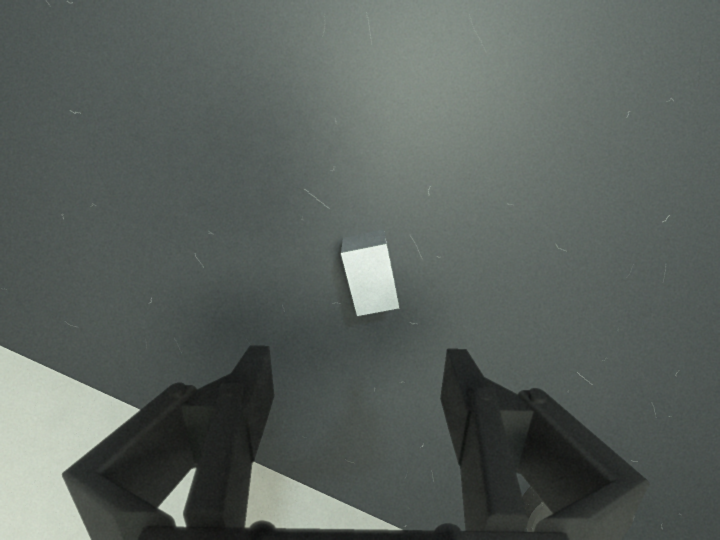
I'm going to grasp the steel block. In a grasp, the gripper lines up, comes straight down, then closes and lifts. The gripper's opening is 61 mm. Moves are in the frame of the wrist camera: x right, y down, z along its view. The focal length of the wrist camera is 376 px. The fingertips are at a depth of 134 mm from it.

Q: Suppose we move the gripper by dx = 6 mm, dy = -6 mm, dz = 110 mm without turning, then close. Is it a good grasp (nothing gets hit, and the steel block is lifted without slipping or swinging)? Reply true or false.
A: false

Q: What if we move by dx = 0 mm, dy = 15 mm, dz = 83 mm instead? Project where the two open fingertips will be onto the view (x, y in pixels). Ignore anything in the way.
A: (305, 359) and (411, 361)

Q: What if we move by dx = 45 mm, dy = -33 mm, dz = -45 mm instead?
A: (419, 284) and (677, 288)

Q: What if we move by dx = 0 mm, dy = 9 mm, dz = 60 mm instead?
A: (299, 358) and (417, 360)

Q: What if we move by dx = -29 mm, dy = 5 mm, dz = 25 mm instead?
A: (218, 368) and (362, 370)

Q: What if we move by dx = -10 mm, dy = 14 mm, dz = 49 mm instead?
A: (274, 373) and (399, 375)

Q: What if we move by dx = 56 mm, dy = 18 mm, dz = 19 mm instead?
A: (420, 402) and (570, 404)

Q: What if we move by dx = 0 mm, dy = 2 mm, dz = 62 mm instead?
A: (299, 344) and (416, 345)

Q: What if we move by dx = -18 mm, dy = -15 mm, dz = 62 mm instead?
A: (265, 311) and (382, 313)
